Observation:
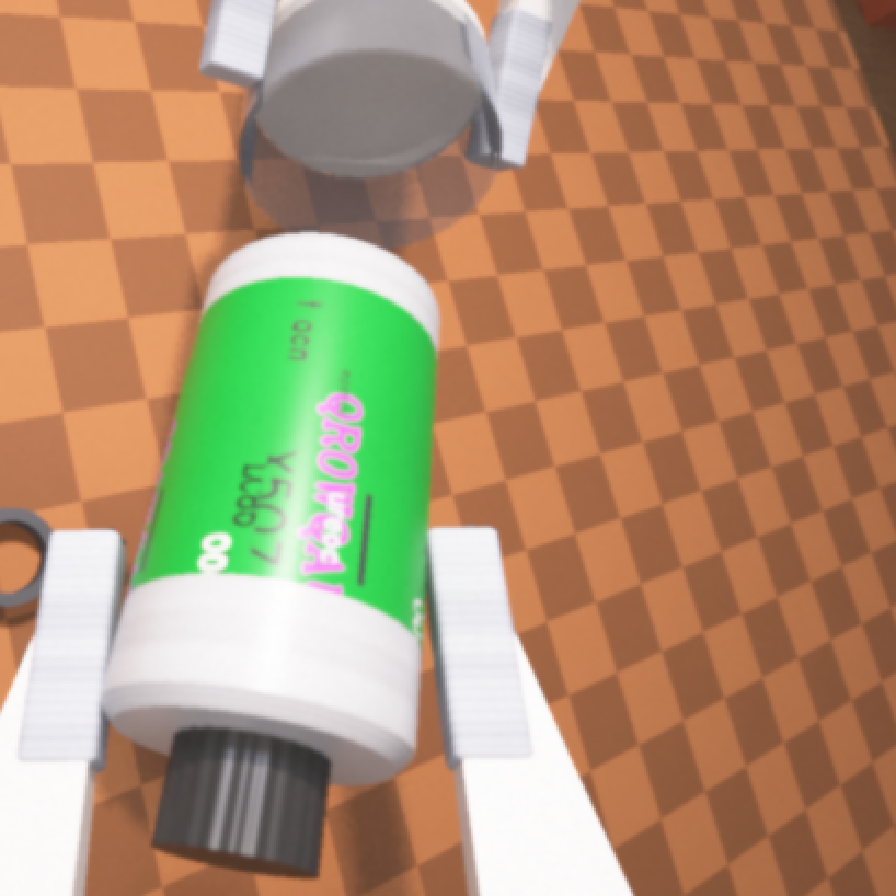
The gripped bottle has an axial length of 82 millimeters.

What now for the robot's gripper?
Swing the gripped bottle's back end 6.7° right, pivoting on its leading end. Move the gripped bottle 8.2 mm right and 7.1 mm closer to the camera. Then slide it straight in.
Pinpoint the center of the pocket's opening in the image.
(368, 162)
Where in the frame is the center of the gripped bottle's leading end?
(323, 307)
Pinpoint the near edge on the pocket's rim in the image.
(369, 53)
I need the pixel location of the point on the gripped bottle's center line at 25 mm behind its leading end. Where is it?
(302, 433)
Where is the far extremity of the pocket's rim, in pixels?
(367, 248)
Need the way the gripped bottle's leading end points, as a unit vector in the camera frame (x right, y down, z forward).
[0.16, -0.80, 0.58]
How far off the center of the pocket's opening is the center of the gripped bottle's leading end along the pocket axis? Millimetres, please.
27.7 mm
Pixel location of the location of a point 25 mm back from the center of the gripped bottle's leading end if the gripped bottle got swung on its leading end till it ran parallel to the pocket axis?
(322, 435)
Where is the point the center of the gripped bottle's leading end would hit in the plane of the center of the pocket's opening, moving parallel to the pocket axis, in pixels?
(324, 193)
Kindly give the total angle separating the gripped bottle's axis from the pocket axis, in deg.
6.7
